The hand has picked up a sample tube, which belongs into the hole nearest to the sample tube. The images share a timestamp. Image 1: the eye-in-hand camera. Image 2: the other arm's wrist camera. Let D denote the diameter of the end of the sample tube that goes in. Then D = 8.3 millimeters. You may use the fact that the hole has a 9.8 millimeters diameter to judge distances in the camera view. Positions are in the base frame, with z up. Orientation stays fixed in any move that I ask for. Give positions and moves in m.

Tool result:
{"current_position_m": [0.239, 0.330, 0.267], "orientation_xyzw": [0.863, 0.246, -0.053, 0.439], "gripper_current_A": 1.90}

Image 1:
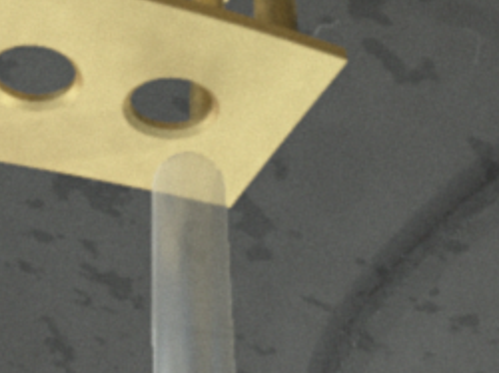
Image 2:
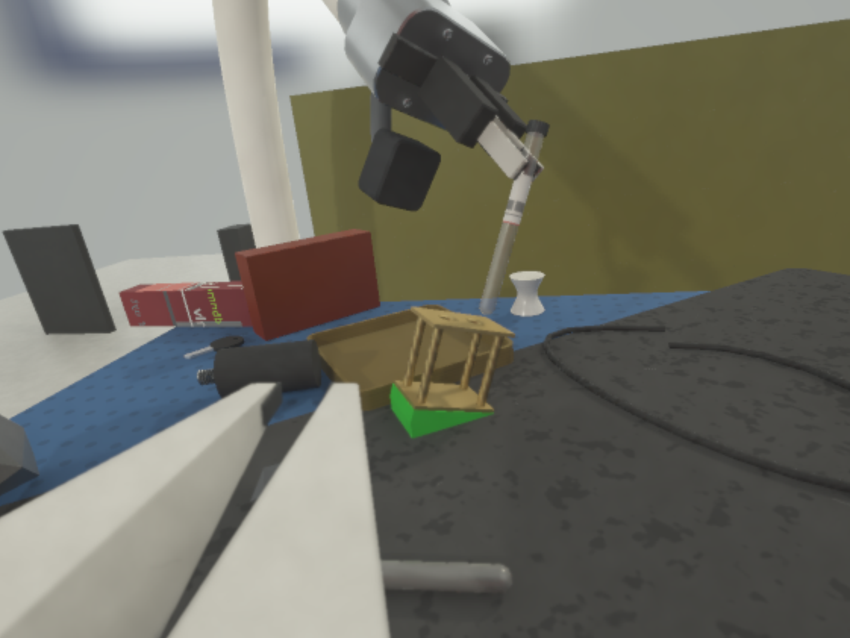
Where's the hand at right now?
[0.239, 0.330, 0.267]
